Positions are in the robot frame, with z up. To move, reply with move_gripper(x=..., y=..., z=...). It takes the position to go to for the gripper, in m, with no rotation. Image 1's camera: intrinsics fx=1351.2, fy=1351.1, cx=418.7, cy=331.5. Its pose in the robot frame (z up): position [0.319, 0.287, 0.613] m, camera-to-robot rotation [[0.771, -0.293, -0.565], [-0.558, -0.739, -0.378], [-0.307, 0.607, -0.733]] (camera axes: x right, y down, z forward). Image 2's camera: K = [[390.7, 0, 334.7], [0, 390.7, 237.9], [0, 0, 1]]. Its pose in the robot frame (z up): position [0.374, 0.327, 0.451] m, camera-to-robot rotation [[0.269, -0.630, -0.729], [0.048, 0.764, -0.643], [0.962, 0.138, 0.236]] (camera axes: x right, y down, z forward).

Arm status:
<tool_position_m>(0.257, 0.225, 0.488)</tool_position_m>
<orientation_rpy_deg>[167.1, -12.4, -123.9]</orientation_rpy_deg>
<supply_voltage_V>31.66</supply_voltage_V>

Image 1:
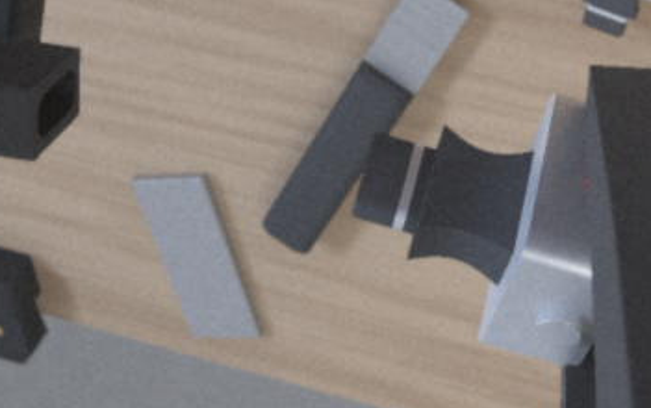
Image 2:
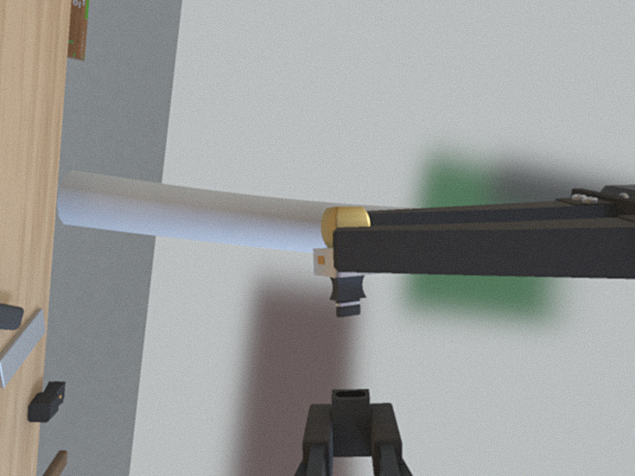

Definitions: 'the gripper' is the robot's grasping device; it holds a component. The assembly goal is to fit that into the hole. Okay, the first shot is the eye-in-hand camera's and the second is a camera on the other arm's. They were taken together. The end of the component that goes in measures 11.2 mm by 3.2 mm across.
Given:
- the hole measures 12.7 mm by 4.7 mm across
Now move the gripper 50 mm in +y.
move_gripper(x=0.257, y=0.275, z=0.488)

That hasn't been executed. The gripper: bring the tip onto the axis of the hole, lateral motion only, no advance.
move_gripper(x=0.259, y=0.227, z=0.487)
